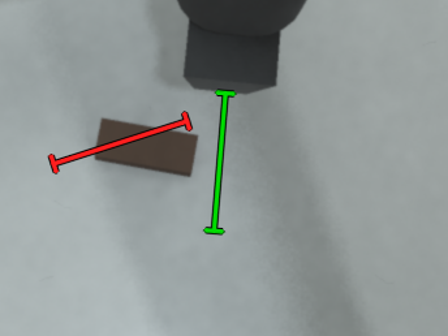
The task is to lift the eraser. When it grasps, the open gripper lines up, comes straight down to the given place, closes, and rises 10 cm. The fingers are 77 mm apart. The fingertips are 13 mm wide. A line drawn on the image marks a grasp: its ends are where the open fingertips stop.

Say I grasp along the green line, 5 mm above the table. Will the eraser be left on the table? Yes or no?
Yes
